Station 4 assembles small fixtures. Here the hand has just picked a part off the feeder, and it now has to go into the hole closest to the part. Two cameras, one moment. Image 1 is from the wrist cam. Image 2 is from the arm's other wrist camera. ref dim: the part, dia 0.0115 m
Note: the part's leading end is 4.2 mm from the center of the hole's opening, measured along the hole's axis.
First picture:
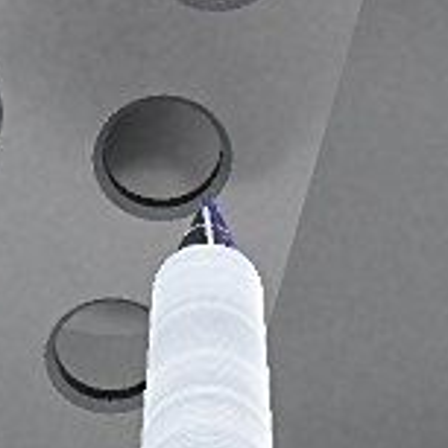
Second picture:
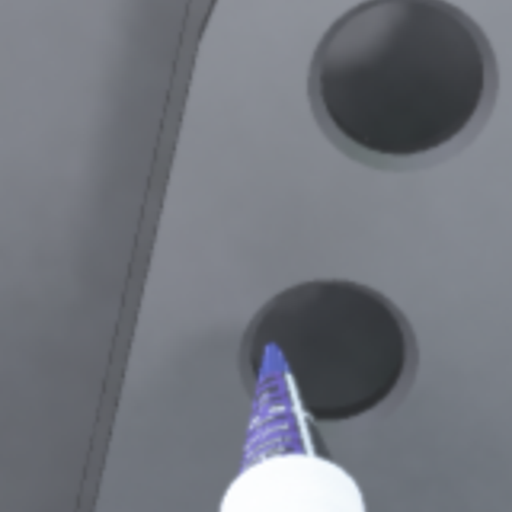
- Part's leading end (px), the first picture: (207, 199)
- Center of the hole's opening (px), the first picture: (162, 159)
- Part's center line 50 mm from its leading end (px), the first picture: (207, 412)
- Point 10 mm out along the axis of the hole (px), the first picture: (164, 195)
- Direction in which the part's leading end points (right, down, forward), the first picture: [0.01, -0.27, 0.96]
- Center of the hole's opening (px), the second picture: (328, 360)
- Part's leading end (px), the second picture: (272, 349)
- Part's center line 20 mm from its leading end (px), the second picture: (287, 475)
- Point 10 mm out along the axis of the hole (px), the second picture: (332, 413)
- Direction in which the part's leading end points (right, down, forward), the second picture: [-0.10, -0.49, 0.87]
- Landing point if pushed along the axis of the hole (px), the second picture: (271, 328)
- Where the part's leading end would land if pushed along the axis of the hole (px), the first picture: (206, 184)
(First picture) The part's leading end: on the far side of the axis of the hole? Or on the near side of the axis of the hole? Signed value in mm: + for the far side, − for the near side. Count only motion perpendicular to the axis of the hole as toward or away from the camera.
4
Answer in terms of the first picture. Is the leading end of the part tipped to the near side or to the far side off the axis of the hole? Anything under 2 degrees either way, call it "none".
Far side
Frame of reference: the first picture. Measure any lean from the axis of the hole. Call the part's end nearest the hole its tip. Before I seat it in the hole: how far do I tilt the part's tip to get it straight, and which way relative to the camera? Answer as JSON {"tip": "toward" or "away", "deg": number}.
{"tip": "toward", "deg": 4}
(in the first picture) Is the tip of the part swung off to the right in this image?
Yes.
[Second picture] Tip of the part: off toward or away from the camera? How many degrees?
Toward, 4°
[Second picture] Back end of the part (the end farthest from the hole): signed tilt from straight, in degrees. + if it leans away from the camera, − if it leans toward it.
4°
